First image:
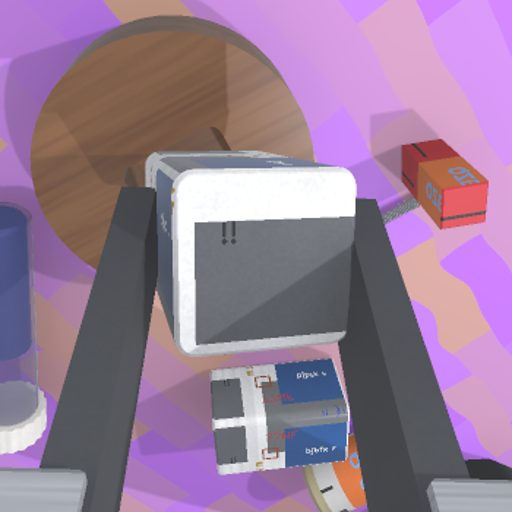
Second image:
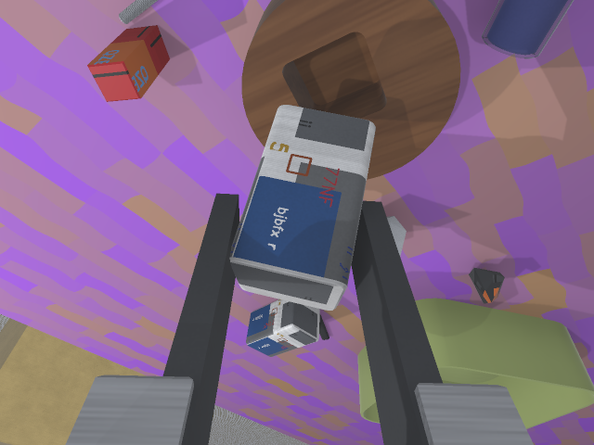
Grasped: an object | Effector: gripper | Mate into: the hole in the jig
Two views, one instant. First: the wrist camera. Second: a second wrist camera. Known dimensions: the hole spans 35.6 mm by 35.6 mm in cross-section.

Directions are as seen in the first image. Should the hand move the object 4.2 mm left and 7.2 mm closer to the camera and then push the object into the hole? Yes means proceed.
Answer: No. That move goes the wrong way. Swing the object's rear end 9.5° left and 17.9° farther from the camera, pivoting on its tip. Twist it 30.4° counterclockwise, as seen from its rear end. Move the object 4.2 mm left and 7.2 mm farther from the camera. Then slide it straight in.
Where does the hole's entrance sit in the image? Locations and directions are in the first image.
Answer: (193, 191)
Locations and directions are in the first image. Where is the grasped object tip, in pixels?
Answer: (208, 213)
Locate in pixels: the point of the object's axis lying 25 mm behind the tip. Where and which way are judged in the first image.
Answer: (228, 229)
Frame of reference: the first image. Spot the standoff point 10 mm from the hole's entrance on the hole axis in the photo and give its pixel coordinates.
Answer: (194, 205)
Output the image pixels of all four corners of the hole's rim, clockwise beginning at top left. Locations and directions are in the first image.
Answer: (118, 172), (215, 121), (264, 209), (174, 253)
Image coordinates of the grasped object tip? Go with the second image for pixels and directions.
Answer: (323, 142)
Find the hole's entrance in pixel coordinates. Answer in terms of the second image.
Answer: (335, 87)
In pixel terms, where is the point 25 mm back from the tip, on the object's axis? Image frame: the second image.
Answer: (309, 198)
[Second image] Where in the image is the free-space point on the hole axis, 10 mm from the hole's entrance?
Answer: (335, 99)
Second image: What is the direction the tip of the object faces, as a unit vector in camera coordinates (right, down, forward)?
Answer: [0.23, -0.88, 0.42]
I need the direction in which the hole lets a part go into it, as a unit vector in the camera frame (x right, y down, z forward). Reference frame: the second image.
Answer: [0.07, -0.72, 0.69]
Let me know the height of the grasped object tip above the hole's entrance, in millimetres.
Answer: 29.7
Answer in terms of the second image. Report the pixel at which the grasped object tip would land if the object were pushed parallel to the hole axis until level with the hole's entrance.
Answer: (324, 103)
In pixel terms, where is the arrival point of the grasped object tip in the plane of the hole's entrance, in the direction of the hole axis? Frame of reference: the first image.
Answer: (205, 171)
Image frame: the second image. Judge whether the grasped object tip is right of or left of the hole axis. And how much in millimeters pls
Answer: 4.6 mm left
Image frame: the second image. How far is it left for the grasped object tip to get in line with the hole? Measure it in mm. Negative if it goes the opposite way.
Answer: -4.6
